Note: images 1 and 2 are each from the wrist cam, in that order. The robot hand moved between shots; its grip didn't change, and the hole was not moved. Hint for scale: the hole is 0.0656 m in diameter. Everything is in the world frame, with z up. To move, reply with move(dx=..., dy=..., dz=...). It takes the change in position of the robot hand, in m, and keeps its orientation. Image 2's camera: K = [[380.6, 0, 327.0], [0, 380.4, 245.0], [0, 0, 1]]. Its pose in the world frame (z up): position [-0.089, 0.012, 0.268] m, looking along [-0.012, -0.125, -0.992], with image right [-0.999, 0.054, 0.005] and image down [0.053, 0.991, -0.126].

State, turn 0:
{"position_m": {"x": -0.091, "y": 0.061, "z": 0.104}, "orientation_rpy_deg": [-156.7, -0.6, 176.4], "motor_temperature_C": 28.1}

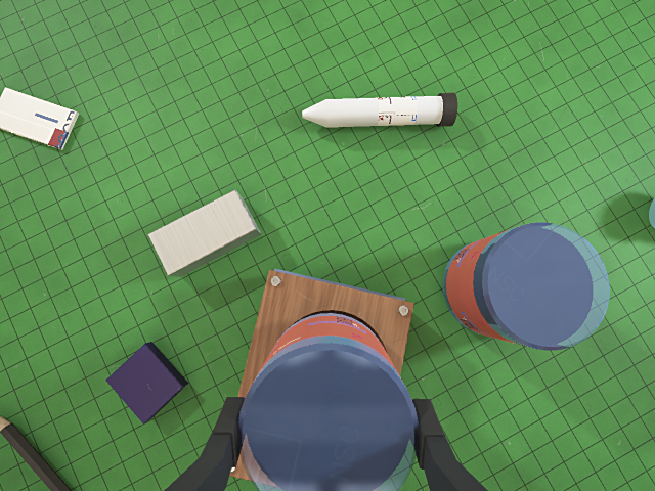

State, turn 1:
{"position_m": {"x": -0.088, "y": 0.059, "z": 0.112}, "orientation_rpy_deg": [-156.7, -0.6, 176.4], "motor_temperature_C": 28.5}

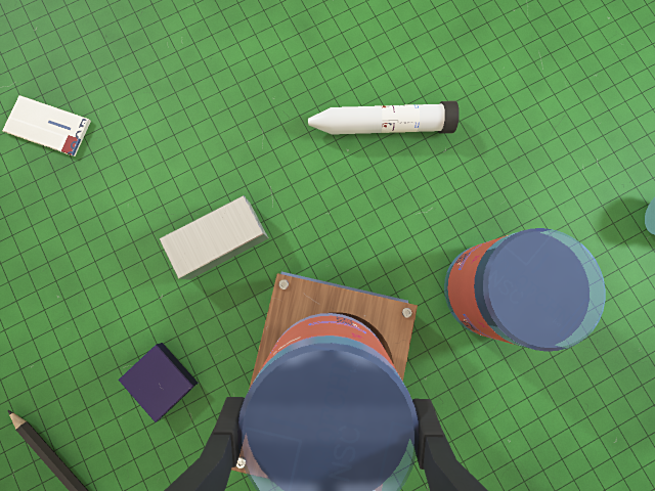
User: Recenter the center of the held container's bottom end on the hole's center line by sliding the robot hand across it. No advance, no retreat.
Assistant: move(dx=-0.005, dy=0.002, dz=0.000)
